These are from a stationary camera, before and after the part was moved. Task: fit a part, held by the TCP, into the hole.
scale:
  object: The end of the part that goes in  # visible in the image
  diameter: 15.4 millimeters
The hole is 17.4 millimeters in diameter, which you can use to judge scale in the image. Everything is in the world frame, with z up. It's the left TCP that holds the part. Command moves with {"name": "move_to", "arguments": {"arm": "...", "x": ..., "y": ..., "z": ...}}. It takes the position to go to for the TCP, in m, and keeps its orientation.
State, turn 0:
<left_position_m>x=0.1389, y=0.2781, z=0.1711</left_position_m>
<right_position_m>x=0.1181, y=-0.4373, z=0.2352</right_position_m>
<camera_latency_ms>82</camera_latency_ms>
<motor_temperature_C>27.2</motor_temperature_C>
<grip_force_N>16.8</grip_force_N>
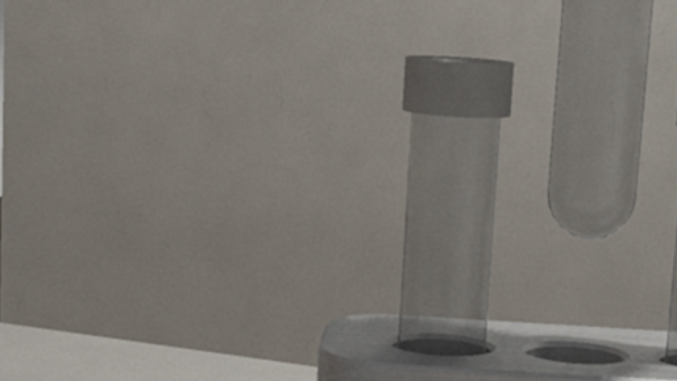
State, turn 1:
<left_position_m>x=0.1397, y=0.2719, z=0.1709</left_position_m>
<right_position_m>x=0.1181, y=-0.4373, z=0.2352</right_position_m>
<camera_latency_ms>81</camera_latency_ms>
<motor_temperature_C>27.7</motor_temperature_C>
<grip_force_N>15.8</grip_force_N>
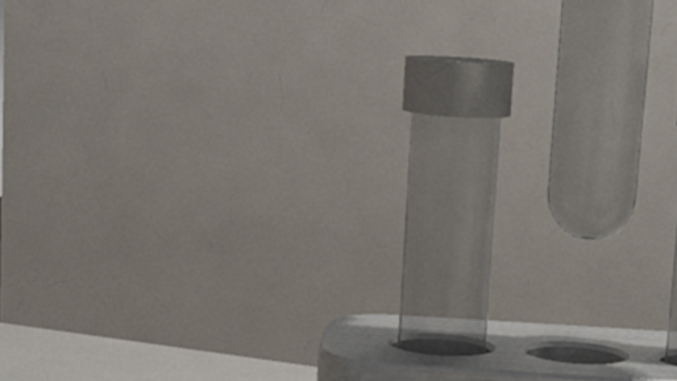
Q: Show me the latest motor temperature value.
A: 27.7 C
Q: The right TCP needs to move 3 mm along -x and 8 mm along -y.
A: {"name": "move_to", "arguments": {"arm": "right", "x": 0.1151, "y": -0.4453, "z": 0.2352}}
